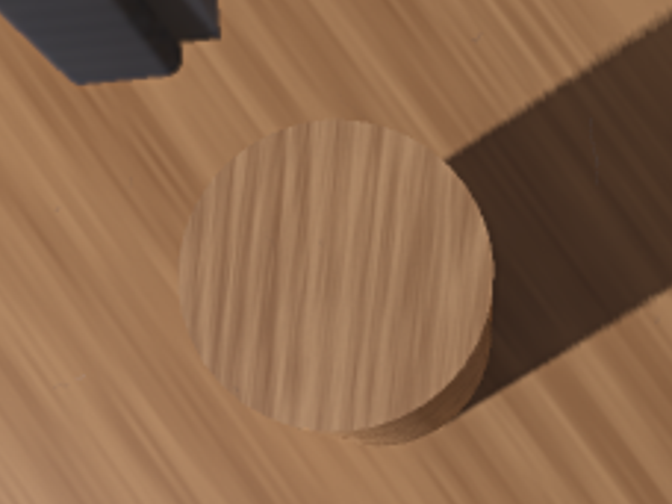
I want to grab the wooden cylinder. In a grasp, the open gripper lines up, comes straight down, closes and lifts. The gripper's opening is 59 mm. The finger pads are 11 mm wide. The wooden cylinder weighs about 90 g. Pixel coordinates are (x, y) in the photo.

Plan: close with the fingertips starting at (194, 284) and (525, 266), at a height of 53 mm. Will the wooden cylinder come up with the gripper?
Yes.
